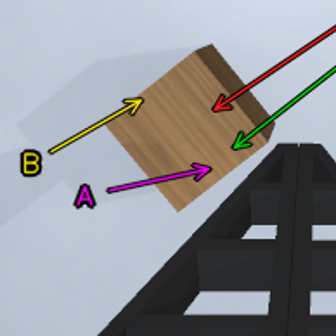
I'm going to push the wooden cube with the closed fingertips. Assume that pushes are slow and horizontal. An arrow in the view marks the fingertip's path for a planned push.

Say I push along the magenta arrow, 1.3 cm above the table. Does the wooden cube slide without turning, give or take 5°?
No.
